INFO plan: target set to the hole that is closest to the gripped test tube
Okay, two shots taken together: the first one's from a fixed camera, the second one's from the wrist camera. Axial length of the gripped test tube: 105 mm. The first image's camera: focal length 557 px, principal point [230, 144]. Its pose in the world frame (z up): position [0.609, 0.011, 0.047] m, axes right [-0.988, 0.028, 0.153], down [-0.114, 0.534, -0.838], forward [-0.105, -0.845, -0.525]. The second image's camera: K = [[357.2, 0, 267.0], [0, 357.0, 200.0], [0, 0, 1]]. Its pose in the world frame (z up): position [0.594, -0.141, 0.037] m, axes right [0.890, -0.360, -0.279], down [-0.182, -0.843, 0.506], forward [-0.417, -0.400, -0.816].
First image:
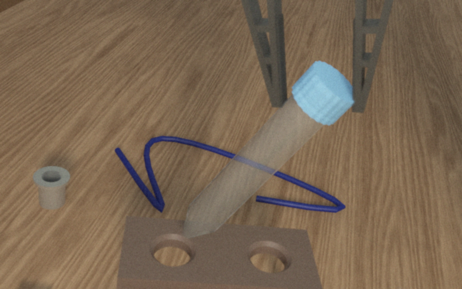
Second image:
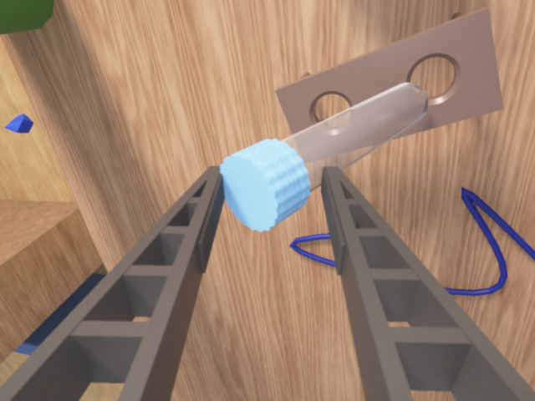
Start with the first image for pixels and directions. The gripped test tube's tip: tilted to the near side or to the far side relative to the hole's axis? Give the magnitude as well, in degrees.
7° to the far side

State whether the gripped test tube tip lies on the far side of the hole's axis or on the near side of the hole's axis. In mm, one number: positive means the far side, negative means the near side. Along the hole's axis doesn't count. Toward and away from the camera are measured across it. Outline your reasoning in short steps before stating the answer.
The first image: tip at [186, 234], hole at [173, 249]
The second image: tip at [422, 95], hole at [433, 80]
Let g be the gap along the axis, d the offset away from the first image's camera, and s the offset to the right in the first image
s ≈ 5.1 mm
In the first image it looks 7.5 mm out along the axis: 0.73 g + 0.68 d - 0.01 s = 7.5
In the second image it looks 3.8 mm out along the axis: 0.25 g + 0.94 d - 0.23 s = 3.8
Solving: g = 7.2 mm, d = 3.4 mm
=> +3.4

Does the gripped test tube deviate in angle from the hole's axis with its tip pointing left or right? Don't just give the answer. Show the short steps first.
Tip at [186, 234]
50 mm back along its center line: [248, 170]
If it were straight, that would be at [199, 145]
The difference has a component of 52.0 px right
At about 2.37 px/mm, that's 52.0 / 2.37 = 21.9 mm
Its back end leans asin(21.9 / 50) = 26° that way, so its tip points left
=> Left

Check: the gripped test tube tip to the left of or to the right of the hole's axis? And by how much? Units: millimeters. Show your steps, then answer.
Tip at [186, 234], hole at [173, 249]
Gap along the axis ≈ 7.1 mm
Pushed straight in, it lands at [184, 245]
Its miss has a component of 10.8 px right
Scale that way ≈ 2.12 px/mm
Offset = 10.8 / 2.12 = 5.1 mm
=> 5.1 mm right
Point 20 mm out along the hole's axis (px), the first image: [177, 216]
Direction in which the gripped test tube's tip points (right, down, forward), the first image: [-0.57, 0.62, 0.54]
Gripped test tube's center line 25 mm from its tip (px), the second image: [395, 110]
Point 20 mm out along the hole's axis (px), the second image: [438, 91]
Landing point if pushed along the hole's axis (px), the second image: [421, 90]
